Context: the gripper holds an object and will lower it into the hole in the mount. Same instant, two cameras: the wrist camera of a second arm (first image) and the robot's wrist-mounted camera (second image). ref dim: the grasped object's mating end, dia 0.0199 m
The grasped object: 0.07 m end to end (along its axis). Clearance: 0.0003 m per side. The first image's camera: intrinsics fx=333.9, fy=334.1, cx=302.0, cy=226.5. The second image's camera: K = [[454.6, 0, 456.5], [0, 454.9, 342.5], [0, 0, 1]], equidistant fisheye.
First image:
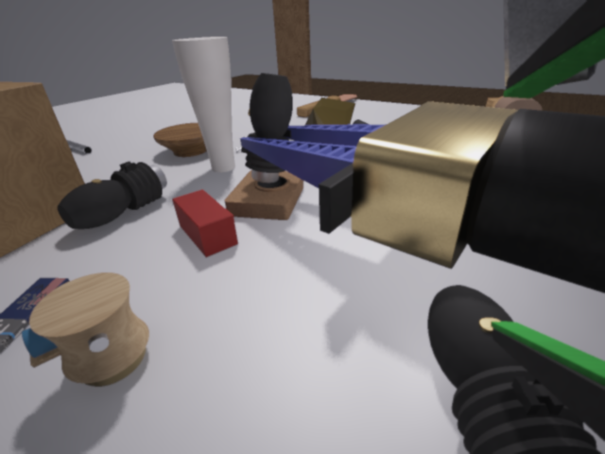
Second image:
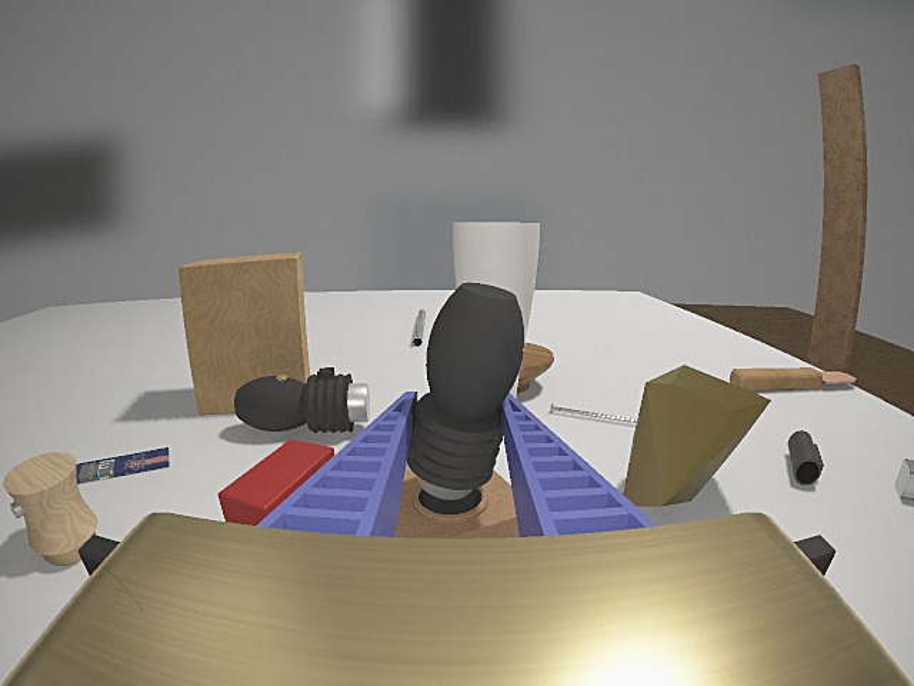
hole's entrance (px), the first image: (272, 181)
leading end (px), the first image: (264, 178)
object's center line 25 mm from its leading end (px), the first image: (267, 144)
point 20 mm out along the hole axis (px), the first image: (269, 155)
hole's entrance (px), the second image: (450, 496)
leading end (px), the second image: (445, 482)
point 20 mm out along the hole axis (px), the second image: (449, 445)
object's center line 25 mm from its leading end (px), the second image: (459, 423)
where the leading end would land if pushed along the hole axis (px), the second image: (445, 487)
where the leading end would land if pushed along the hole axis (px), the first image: (265, 180)
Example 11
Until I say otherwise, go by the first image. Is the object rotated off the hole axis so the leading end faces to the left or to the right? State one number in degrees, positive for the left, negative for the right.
11
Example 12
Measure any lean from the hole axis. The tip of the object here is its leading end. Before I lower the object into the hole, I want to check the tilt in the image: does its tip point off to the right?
No
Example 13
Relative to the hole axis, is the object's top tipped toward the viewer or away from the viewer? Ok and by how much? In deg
4 degrees away
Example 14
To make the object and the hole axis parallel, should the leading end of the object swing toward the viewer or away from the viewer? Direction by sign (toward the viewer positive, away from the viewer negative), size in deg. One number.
-4
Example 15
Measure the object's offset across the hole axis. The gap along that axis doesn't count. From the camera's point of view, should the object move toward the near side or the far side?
Toward the near side.
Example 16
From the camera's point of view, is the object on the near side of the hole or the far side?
The far side.
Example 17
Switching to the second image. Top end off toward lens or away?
toward
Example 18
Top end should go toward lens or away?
away
